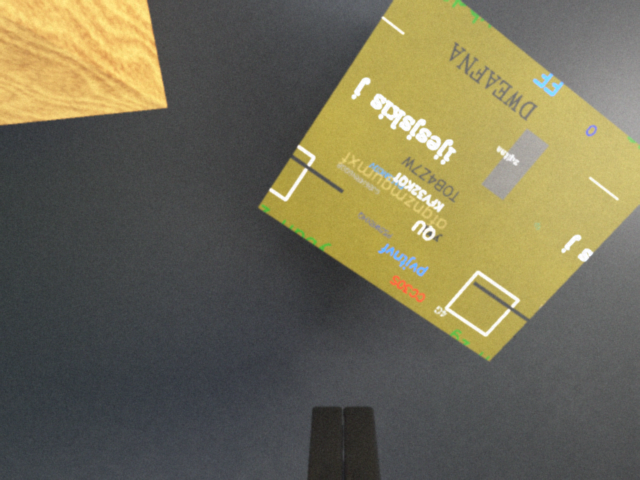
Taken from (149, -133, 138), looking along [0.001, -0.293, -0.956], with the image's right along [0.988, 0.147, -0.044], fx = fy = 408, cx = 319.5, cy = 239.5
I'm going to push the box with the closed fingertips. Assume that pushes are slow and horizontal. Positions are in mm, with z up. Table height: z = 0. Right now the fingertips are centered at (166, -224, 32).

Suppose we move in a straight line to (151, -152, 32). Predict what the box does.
It slides, and turns clockwise by about 25° (seen from above).

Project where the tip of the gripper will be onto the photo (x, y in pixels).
(334, 191)

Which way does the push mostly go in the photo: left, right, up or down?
up

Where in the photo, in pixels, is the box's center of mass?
(432, 174)
